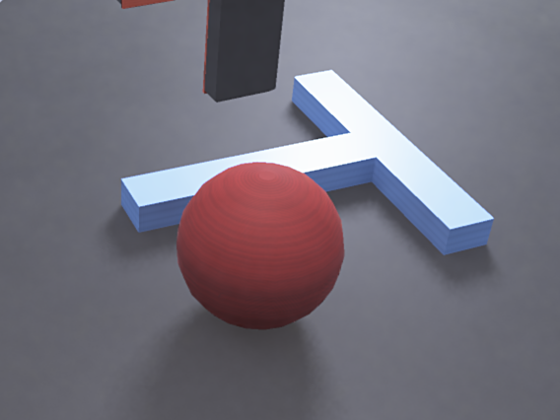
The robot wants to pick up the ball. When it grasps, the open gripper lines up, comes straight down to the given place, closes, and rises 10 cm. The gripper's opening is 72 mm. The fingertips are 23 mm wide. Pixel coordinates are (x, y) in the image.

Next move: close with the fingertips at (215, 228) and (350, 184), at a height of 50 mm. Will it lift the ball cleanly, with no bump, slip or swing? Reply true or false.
false
